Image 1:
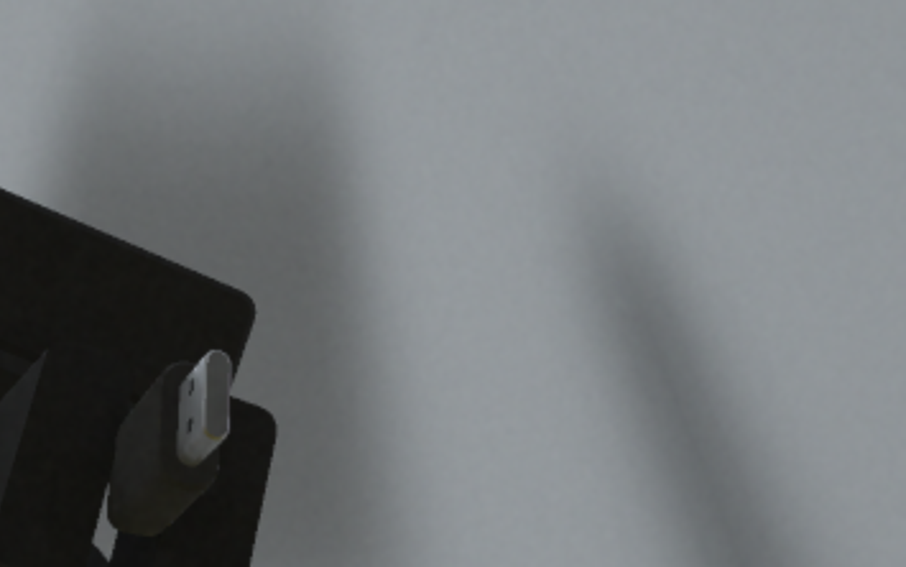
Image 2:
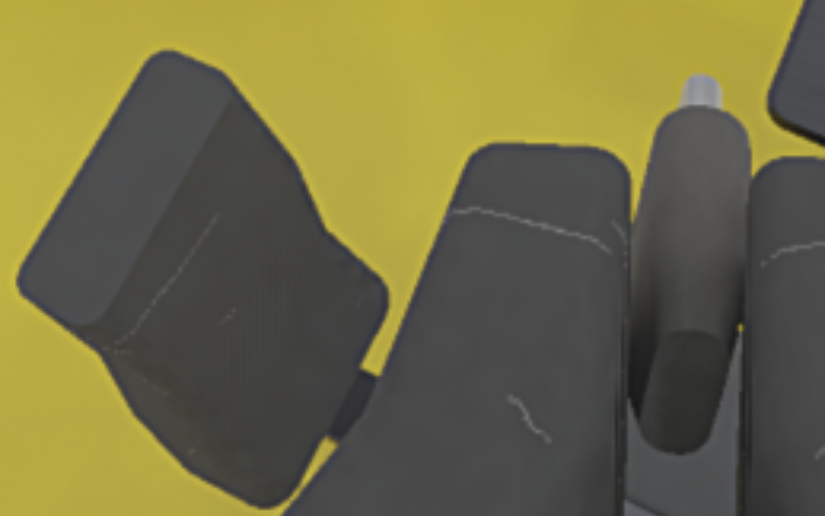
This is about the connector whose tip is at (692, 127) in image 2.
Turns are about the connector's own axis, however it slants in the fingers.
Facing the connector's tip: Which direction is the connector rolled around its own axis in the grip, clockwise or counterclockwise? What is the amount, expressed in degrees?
counterclockwise, 10.5 deg
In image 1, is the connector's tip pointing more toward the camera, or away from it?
toward
